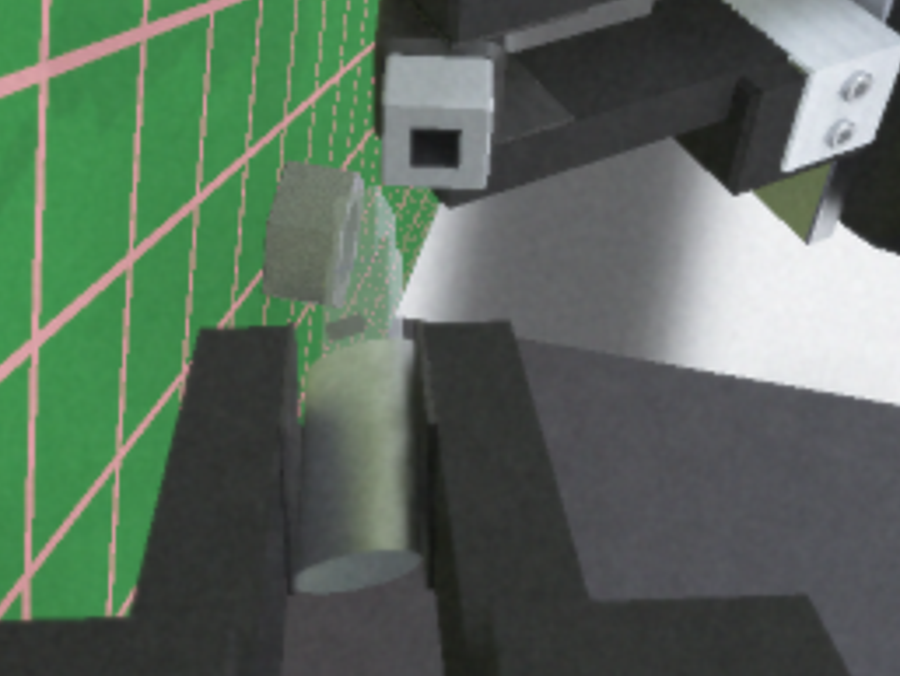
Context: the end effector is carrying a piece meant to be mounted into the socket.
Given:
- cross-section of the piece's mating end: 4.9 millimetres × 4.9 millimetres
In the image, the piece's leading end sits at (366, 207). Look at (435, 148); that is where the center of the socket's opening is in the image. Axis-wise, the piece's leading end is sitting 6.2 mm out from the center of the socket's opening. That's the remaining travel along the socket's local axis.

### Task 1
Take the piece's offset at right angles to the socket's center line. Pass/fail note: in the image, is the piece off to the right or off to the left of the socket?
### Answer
Off to the left
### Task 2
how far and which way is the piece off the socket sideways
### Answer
7.0 mm left
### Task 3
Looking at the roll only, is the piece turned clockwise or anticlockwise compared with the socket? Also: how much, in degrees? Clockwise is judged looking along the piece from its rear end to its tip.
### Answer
25 degrees anticlockwise
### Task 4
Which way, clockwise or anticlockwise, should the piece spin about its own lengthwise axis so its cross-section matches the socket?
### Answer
Clockwise
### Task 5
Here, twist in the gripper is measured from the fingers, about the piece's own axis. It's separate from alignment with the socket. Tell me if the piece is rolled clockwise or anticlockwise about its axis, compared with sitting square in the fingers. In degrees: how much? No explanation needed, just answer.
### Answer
25 degrees anticlockwise
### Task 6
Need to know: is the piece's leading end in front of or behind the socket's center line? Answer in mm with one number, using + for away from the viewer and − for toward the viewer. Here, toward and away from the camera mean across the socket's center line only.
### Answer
3.8
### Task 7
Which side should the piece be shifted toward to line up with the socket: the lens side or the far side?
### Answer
the lens side
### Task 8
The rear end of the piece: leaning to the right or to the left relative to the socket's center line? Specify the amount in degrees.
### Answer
3 degrees right
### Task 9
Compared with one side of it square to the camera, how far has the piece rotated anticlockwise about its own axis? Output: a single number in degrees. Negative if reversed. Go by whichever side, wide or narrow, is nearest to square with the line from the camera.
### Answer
27
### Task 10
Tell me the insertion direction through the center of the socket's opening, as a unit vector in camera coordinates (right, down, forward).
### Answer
[0.05, -0.70, 0.71]
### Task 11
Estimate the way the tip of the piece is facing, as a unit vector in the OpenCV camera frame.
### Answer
[0.00, -0.70, 0.71]
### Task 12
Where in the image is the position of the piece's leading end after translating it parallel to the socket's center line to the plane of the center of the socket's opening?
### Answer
(370, 170)
